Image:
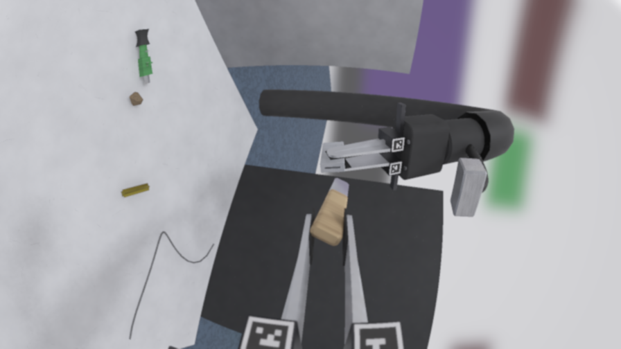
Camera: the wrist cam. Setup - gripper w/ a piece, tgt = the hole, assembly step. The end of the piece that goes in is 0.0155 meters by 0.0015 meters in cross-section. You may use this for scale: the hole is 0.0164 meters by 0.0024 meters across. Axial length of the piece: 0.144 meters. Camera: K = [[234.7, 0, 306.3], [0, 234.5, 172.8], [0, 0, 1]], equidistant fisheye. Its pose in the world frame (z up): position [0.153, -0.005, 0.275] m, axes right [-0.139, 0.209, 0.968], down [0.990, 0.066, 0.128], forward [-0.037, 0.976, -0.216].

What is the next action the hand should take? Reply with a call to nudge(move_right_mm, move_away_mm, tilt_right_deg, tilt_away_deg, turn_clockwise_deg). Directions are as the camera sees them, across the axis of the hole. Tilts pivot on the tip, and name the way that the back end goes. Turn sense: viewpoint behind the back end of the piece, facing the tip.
nudge(-10.5, -13.6, 4, 24, -28)
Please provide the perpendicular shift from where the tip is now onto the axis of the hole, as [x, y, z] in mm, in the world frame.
[-9.8, -8.8, -11.1]
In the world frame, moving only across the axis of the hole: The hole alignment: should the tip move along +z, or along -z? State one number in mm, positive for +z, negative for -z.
-11.1
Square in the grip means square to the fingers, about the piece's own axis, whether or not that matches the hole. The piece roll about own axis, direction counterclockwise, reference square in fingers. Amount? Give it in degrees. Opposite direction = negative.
-25
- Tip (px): [342, 180]
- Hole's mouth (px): [332, 167]
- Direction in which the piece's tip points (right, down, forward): [0.20, -0.15, 0.97]
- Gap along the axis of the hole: 3.9 mm
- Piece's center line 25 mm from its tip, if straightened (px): [342, 195]
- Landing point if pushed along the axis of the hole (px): [342, 178]
